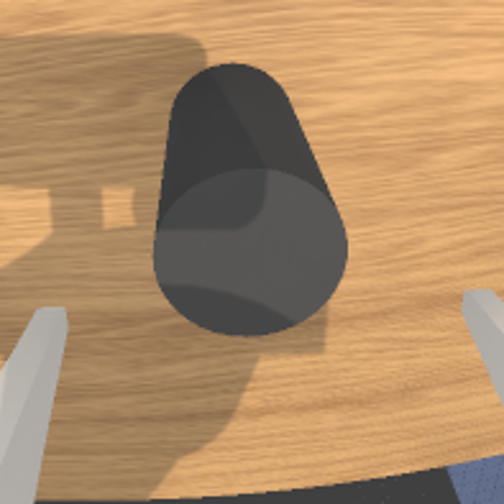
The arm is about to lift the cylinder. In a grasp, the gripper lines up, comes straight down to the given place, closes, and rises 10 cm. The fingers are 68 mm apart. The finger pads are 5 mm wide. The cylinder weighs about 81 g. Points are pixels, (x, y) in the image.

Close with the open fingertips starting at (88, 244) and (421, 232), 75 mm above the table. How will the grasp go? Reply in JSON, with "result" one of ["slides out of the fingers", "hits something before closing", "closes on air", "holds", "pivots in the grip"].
{"result": "holds"}
